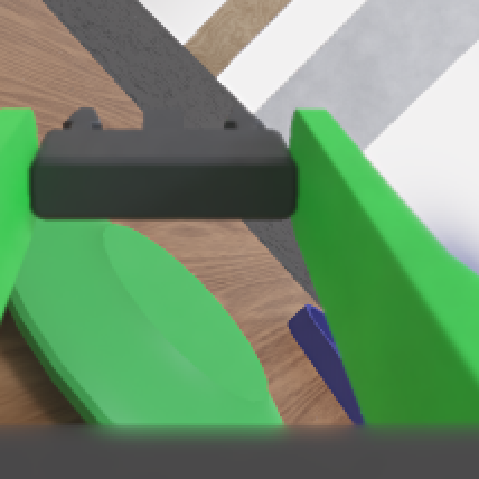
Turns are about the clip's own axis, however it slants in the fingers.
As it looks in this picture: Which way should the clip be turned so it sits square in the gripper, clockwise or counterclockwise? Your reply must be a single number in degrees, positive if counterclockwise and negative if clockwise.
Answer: 0
